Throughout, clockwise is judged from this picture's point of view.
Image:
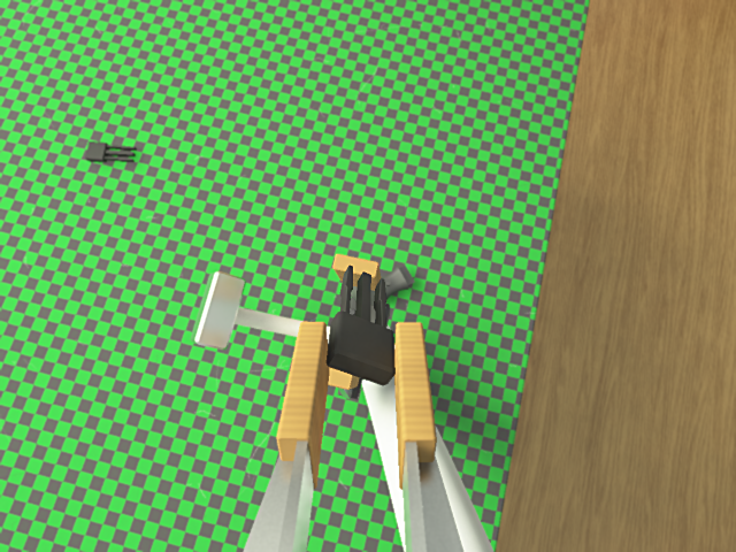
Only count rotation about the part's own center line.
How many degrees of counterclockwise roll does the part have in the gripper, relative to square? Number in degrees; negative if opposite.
-26
